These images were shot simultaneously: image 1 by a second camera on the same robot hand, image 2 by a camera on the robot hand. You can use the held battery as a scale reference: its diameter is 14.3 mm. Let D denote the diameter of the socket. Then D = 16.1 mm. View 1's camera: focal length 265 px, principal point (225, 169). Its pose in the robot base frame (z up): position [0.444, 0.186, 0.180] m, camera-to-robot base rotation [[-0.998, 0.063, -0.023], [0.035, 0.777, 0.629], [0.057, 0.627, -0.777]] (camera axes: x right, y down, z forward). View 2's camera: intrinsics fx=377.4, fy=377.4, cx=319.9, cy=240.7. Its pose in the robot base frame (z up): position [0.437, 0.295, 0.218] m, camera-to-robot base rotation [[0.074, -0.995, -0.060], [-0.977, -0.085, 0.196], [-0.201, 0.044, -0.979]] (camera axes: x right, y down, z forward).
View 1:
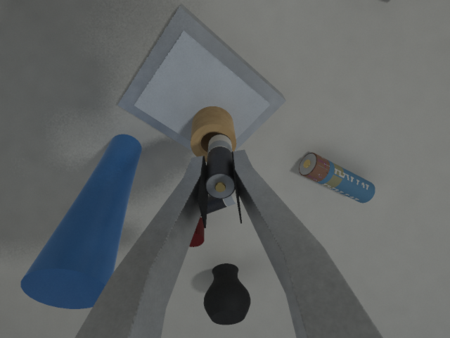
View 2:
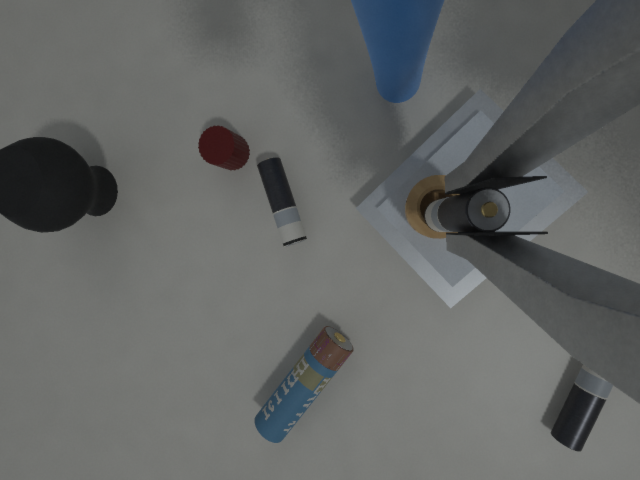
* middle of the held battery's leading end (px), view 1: (220, 144)
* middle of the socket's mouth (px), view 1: (213, 144)
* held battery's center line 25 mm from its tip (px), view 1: (220, 162)
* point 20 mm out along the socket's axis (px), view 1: (214, 163)
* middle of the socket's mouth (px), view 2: (438, 206)
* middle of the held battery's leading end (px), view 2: (439, 215)
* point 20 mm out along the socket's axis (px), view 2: (443, 204)
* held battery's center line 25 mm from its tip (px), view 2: (459, 213)
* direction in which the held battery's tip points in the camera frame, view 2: [0.01, -0.03, 1.00]
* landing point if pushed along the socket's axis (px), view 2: (439, 216)
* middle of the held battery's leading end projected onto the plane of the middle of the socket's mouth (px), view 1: (219, 143)

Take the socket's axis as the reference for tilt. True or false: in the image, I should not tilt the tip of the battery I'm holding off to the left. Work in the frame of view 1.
False

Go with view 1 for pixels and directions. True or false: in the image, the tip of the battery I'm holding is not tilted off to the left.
True

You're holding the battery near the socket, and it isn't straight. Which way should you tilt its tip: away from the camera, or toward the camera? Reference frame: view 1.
toward

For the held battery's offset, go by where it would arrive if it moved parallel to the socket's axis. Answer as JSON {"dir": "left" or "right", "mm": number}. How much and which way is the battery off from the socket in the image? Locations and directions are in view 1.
{"dir": "right", "mm": 4.1}

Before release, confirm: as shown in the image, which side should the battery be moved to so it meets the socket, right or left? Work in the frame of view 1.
Left

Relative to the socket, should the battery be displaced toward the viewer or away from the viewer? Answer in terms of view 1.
Away from the viewer

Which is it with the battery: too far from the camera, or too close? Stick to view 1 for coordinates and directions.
Too close to the camera, 0.8 mm.
